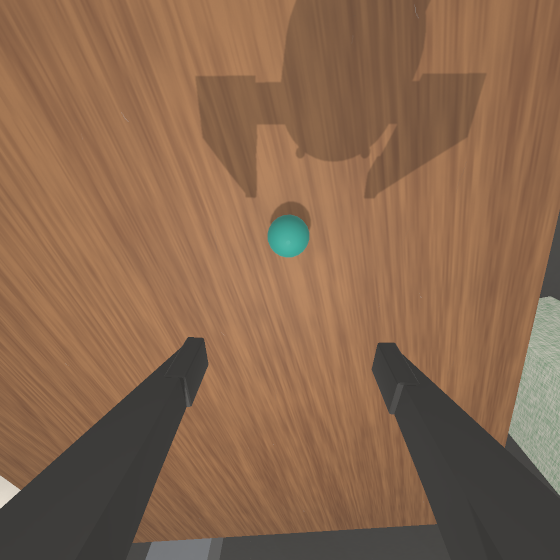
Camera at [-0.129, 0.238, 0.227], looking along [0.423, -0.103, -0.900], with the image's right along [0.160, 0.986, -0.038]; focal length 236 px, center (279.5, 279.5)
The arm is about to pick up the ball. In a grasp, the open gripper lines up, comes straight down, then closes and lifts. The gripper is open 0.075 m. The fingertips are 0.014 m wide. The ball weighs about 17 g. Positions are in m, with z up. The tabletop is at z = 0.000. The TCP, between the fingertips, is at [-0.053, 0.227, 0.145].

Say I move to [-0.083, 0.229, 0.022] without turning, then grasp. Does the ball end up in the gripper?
Yes.
